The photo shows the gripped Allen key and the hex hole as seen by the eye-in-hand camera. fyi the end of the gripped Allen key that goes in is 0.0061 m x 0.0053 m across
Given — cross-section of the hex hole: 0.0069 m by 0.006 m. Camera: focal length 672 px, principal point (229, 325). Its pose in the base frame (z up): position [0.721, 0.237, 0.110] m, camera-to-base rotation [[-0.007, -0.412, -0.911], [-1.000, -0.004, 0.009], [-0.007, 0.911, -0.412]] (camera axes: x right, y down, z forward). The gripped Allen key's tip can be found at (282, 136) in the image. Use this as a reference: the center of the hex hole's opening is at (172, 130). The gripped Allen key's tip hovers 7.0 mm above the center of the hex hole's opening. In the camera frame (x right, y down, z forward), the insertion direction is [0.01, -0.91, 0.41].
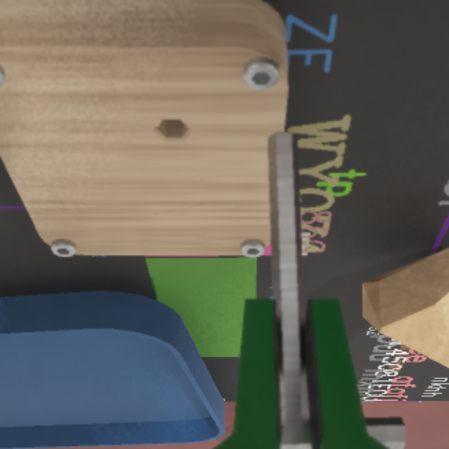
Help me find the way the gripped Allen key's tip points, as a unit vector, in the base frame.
[0.31, 0.03, -0.95]
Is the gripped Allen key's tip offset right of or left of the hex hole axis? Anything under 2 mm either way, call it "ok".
right
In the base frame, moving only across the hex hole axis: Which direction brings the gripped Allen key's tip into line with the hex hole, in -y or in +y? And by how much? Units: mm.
+y, 22.8 mm
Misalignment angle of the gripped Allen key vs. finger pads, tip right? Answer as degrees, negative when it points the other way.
-2
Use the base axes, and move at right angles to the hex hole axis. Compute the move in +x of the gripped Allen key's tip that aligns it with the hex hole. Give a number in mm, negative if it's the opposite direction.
-6.7
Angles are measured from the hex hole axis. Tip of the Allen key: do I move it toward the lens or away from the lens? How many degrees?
Away from the lens, 18°
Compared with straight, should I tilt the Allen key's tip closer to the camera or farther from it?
Farther from the camera.
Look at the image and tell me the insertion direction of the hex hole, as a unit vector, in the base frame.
[0.00, 0.00, -1.00]
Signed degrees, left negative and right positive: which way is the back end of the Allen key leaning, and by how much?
+2°
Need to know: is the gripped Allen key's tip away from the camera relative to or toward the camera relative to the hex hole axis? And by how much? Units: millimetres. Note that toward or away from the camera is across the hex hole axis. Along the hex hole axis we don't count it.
toward, 7.1 mm
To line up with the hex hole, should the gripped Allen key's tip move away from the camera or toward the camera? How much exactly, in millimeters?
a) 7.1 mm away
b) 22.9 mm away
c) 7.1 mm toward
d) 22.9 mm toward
a
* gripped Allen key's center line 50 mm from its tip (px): (291, 388)
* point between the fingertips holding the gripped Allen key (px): (290, 318)
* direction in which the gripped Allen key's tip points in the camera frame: [-0.02, -0.99, 0.11]
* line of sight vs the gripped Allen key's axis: 68°
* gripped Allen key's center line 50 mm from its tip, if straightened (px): (290, 372)
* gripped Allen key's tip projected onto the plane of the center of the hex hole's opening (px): (281, 108)
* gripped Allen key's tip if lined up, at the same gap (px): (171, 157)
